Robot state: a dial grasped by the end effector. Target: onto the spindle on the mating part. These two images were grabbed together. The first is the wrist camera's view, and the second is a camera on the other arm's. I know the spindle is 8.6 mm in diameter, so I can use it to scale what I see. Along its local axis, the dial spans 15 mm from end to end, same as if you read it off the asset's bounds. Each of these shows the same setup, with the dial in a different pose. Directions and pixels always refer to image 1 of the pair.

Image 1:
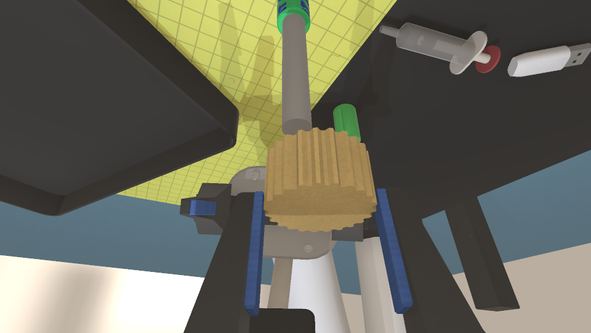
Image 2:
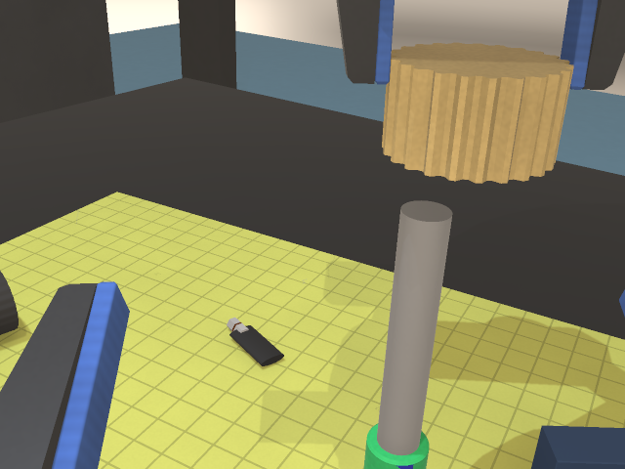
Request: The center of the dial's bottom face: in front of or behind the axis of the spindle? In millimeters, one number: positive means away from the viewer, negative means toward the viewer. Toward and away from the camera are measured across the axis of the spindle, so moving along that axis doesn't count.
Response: +0.9
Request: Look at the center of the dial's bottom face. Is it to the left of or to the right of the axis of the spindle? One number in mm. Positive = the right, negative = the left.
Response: +5.0
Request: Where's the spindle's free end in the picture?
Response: (296, 128)

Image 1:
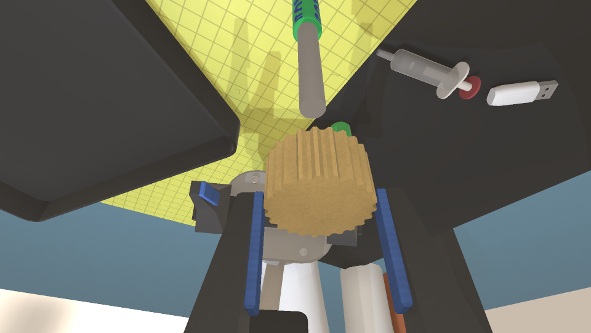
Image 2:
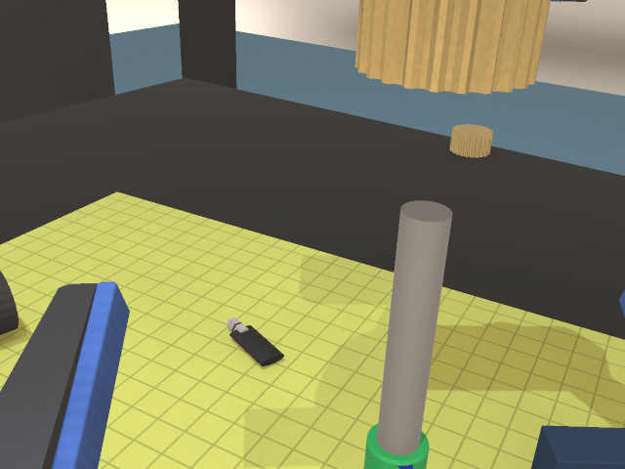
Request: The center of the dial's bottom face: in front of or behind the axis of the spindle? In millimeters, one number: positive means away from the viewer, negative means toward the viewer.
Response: 0.0
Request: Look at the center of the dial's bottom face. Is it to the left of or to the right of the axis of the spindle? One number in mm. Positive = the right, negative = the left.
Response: 0.0
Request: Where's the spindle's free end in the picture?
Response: (312, 108)

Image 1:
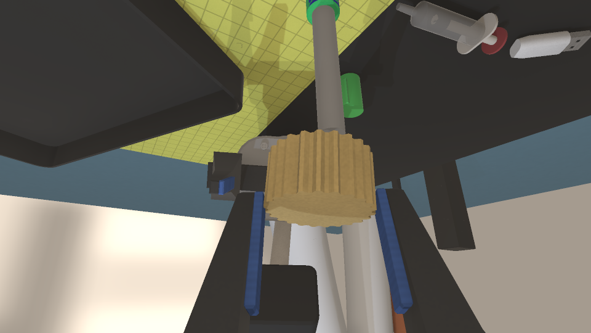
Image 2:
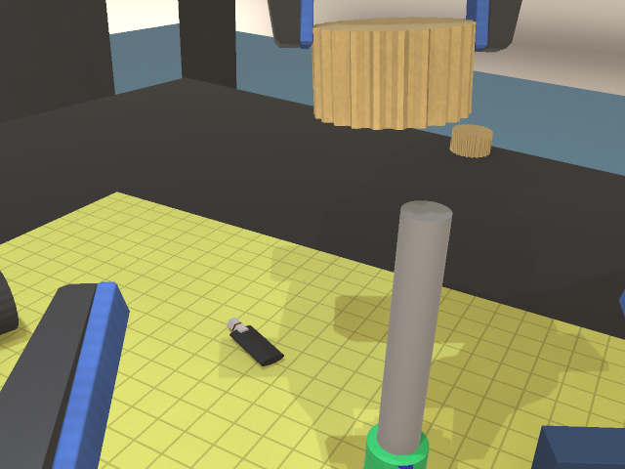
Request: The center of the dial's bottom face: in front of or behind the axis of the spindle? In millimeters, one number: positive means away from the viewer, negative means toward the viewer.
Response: -12.3
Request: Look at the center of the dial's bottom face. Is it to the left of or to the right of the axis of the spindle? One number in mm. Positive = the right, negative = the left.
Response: -3.9
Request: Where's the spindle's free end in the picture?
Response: (331, 134)

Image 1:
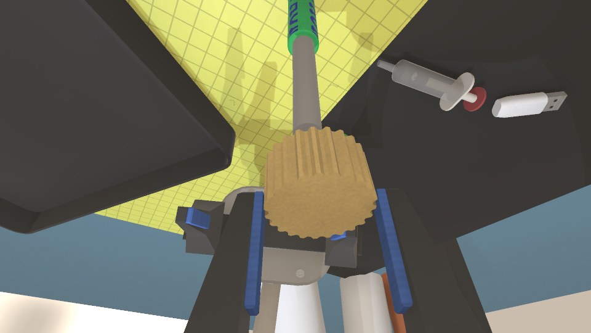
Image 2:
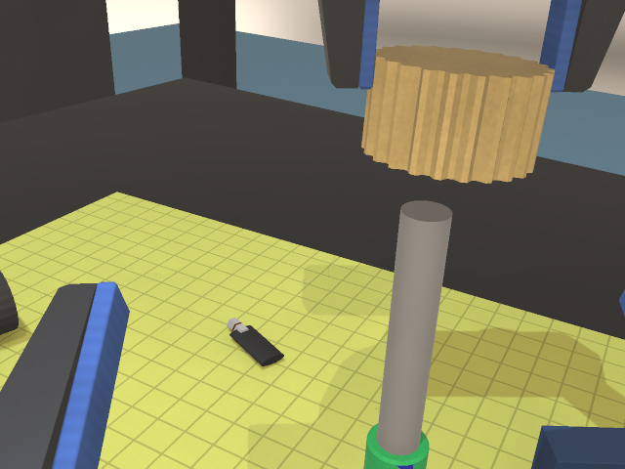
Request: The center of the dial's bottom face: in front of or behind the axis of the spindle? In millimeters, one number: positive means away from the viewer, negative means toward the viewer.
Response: +1.6
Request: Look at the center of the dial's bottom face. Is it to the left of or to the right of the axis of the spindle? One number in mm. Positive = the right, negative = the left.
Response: +1.5
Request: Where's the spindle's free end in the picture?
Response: (307, 134)

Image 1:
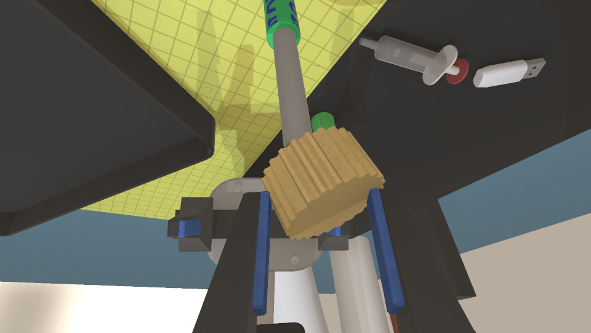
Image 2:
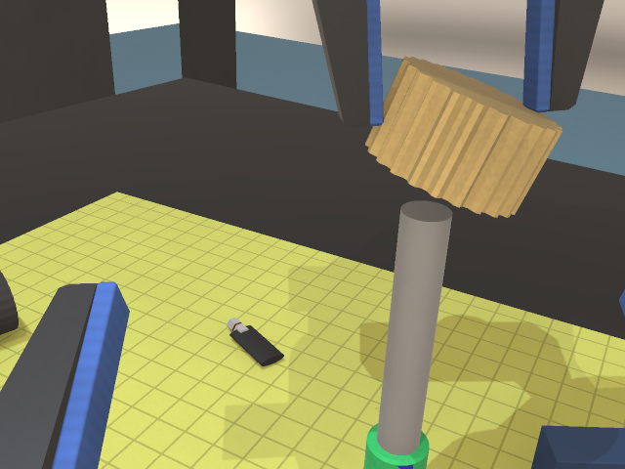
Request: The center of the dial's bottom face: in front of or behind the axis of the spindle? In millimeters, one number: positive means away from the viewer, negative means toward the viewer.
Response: -0.8
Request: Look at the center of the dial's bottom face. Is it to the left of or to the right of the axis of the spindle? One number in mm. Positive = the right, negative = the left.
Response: +1.9
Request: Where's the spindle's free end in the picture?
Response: (299, 148)
